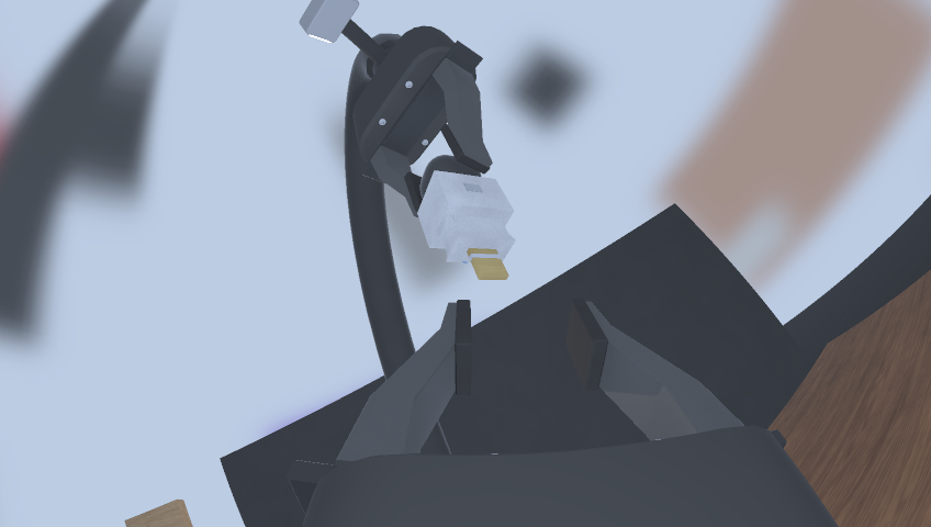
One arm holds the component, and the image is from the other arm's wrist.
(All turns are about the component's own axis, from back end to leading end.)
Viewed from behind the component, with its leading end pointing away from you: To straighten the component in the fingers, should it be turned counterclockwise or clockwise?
Counterclockwise

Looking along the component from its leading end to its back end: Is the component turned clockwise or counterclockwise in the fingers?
Counterclockwise

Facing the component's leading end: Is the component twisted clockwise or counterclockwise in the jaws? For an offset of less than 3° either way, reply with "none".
Counterclockwise
